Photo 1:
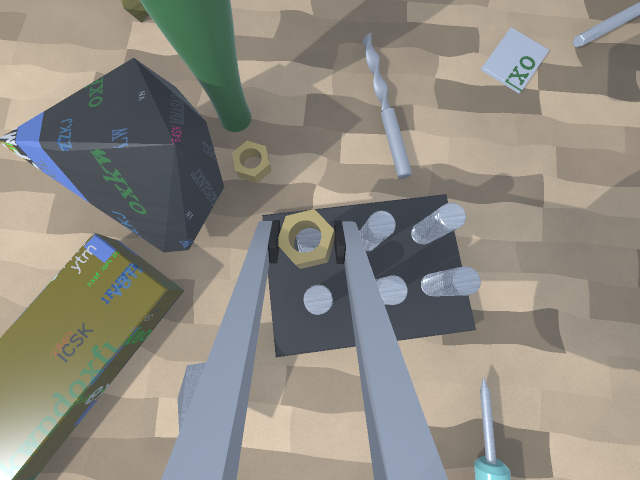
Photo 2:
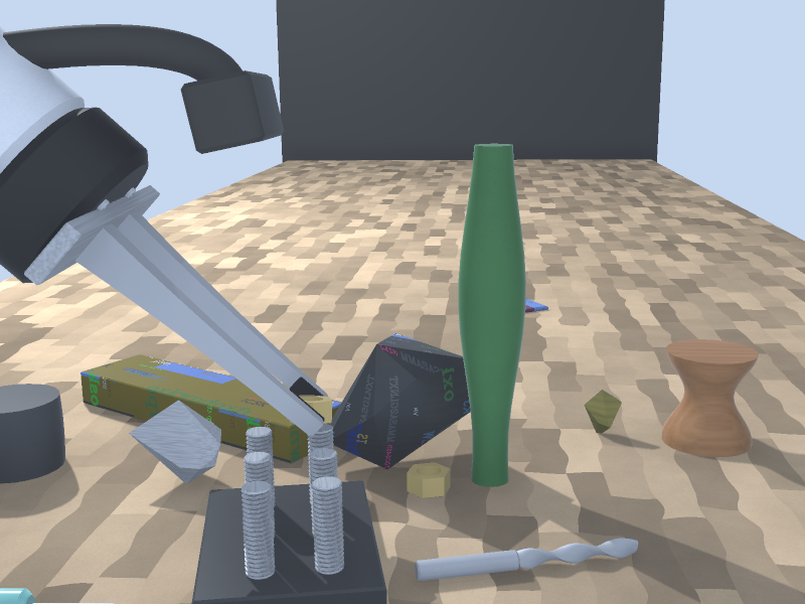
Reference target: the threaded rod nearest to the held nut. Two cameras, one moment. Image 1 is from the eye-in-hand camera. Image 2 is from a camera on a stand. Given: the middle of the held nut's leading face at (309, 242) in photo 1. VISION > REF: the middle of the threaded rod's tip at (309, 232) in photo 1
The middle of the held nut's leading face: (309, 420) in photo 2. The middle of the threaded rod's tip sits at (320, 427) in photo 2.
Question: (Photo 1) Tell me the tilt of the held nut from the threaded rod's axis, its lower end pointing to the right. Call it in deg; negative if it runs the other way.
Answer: +9
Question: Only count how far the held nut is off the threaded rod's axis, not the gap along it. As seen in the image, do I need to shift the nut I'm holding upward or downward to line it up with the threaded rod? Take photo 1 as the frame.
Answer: upward
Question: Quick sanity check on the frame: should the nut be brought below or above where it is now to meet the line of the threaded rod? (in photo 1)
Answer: Above
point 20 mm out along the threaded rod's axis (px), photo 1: (310, 216)
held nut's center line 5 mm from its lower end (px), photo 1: (306, 239)
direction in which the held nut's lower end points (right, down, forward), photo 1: [0.14, 0.24, 0.96]
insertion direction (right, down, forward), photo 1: [-0.02, 0.20, 0.98]
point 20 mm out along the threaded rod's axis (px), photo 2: (318, 377)
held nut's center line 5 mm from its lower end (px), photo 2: (309, 407)
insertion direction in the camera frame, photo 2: [0.01, 0.97, 0.23]
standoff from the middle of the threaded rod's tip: 2.7 mm
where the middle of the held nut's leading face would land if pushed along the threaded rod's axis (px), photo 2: (309, 427)
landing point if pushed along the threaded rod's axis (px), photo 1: (309, 244)
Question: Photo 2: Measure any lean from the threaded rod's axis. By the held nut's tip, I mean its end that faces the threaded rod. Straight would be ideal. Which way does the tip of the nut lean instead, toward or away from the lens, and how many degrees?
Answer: Toward the lens, 9°
